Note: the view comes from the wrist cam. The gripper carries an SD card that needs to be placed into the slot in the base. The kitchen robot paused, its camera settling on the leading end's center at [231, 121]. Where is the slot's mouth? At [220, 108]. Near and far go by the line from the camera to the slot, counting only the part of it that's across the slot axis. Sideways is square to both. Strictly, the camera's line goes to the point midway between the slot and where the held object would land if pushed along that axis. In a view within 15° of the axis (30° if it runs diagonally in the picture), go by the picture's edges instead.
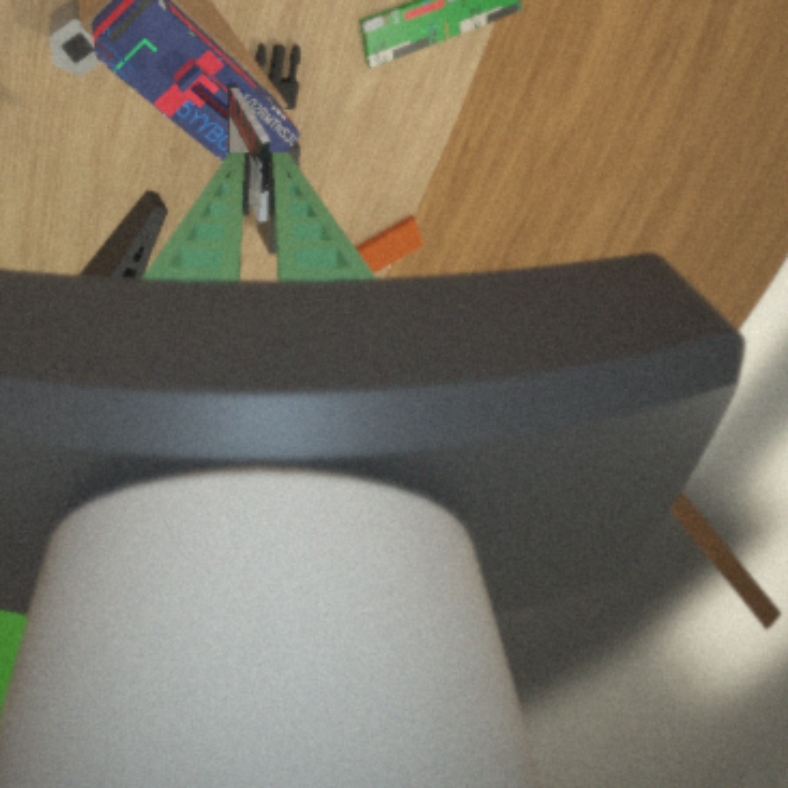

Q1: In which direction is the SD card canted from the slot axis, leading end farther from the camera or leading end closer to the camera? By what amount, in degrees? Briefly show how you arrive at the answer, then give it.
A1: Leading end at [231, 121]
30 mm back along its center line: [262, 178]
If it were straight, that would be at [262, 178]
The difference has a component of 0.0 px closer to the camera
At about 3.17 px/mm, that's 0.0 / 3.17 = 0.0 mm
Its tail end leans asin(0.0 / 30) = 0° that way
Answer: 0°

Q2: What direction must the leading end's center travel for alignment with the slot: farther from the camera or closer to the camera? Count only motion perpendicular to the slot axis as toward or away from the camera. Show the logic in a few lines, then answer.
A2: Leading end at [231, 121], slot at [220, 108]
Gap along the axis ≈ 23.2 mm
Pushed straight in, it lands at [212, 86]
Its miss has a component of 22.6 px closer to the camera
Scale that way ≈ 2.69 px/mm
Offset = 22.6 / 2.69 = 8.4 mm
Answer: farther

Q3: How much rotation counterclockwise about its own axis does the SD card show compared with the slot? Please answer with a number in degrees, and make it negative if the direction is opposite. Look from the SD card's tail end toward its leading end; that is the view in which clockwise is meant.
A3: -43

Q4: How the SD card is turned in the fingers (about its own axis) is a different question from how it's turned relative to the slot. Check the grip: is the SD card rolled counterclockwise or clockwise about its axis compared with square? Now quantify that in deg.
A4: 2° clockwise

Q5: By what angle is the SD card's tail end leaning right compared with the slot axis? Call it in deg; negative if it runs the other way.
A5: 0

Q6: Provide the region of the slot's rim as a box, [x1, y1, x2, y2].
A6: [189, 80, 250, 134]

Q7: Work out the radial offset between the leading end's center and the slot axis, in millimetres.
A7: 8.4
